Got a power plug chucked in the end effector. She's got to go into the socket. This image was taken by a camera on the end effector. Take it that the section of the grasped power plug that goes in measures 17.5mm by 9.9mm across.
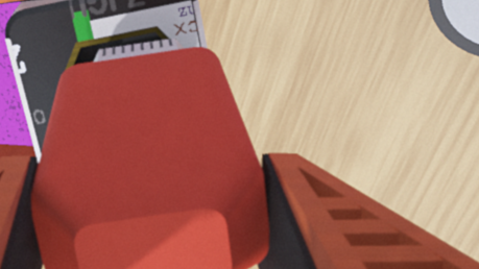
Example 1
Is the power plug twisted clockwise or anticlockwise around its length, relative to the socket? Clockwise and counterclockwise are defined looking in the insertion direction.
clockwise

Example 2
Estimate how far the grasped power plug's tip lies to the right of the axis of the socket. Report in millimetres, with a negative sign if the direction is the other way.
2.9

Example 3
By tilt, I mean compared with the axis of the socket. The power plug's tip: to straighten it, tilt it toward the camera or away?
Away, by 2°.

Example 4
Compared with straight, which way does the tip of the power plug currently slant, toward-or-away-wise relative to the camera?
Toward the camera

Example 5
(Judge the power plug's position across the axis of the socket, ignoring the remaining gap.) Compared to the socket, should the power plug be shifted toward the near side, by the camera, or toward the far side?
Toward the far side, 0.7 mm.

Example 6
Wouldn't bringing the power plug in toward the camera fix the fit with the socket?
No

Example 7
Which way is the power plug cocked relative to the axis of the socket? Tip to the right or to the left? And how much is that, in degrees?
0°
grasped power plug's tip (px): (141, 72)
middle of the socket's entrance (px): (124, 69)
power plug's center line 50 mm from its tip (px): (152, 242)
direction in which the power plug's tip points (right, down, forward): [-0.02, -0.31, 0.95]
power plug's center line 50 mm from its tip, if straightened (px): (149, 226)
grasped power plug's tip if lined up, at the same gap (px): (124, 76)
